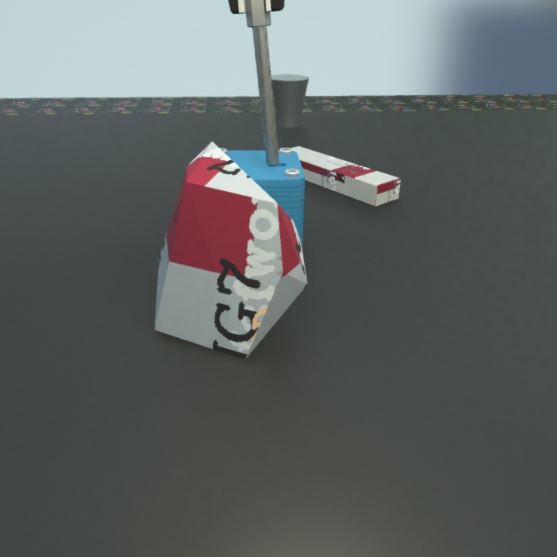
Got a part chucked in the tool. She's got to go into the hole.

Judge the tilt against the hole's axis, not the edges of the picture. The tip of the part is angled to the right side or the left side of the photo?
It is angled to the right side.

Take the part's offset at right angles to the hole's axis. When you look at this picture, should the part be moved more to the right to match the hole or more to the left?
right

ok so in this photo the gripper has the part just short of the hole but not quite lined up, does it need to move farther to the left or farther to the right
farther to the right

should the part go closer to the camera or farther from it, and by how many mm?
farther from the camera, 3 mm

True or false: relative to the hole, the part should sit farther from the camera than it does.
True
